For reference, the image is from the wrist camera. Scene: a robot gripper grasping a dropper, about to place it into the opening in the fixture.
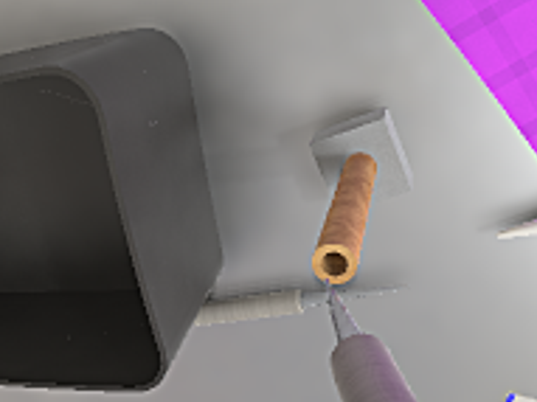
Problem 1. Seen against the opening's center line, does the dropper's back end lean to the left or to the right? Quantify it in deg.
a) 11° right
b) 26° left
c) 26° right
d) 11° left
a
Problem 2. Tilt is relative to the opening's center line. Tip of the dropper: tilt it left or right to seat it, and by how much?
Right by 11°
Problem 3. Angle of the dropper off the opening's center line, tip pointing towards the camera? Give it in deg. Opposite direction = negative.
-17
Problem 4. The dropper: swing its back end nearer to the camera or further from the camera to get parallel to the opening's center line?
further
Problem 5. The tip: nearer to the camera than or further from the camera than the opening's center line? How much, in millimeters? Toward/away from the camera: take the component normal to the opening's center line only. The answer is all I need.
nearer, 4.4 mm
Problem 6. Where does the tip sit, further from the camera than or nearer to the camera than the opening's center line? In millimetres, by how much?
nearer, 4.4 mm
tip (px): x=325, y=281
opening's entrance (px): x=334, y=264
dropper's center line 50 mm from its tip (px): x=358, y=357
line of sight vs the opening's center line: 29°
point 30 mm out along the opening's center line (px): x=319, y=322
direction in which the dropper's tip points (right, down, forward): [-0.25, -0.21, 0.95]
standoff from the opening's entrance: 17.5 mm
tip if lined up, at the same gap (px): x=326, y=296
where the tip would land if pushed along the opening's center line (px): x=334, y=249
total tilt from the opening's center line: 20°
